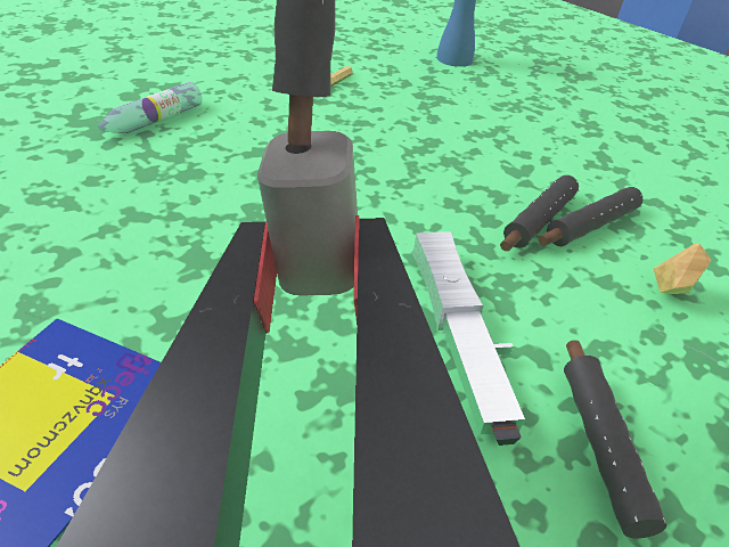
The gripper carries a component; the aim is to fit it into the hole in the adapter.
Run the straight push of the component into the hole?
No. Tilt the component's back end 11.0 deg left and 17.4 deg closer to the camera, pivoting on its tip. Then slide it straight in.
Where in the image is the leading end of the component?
(299, 143)
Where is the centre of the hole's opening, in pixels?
(298, 147)
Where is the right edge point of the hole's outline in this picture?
(311, 145)
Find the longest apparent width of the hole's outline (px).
26
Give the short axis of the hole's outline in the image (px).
13
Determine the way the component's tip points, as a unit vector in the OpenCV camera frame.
[-0.09, 0.92, 0.39]
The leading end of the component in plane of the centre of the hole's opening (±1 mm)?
yes
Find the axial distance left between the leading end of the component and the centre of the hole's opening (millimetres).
0.9
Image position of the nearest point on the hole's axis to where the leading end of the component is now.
(297, 142)
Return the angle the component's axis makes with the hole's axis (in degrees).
20.5
